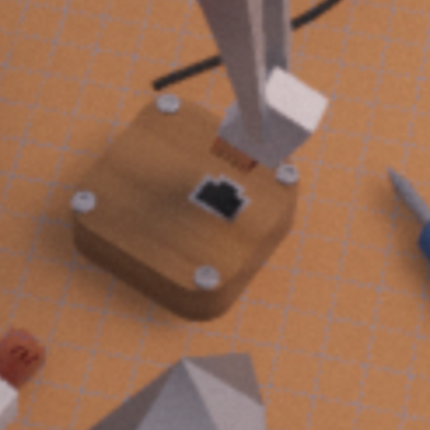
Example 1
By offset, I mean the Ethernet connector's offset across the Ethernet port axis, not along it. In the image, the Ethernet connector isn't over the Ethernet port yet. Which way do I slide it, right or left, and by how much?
Left, 3 mm
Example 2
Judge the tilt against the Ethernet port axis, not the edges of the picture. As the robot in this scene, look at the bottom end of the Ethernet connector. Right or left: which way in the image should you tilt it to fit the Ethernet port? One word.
right
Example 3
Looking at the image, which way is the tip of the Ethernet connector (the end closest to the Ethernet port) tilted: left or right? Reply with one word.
left
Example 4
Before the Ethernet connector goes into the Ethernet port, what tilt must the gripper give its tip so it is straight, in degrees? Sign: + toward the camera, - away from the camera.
+13.3°
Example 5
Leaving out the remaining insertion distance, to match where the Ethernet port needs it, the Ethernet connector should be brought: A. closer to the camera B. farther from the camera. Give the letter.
A
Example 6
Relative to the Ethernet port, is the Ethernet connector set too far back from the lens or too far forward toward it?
Too far back from the lens, 4 mm.
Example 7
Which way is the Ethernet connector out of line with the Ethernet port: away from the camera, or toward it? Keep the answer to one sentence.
It is out of line away from the camera.
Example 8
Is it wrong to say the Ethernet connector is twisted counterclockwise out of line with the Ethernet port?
No
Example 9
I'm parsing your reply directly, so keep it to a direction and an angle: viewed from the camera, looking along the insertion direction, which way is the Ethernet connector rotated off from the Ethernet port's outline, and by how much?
counterclockwise 10.9°
